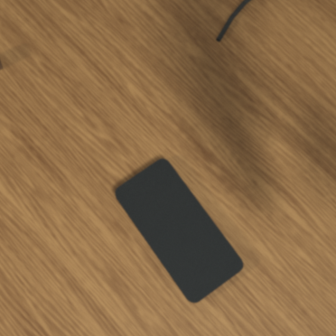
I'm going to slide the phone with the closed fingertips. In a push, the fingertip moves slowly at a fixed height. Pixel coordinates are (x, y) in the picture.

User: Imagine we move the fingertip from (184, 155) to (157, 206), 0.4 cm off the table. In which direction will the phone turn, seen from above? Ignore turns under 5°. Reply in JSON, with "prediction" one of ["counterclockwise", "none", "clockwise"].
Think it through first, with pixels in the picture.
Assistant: In the picture, it goes mostly down.
The center of mass is at (177, 228).
The push's line passes left of the center of mass.
Pushing down, left of the center of mass, turns it counterclockwise.
Answer: {"prediction": "counterclockwise"}
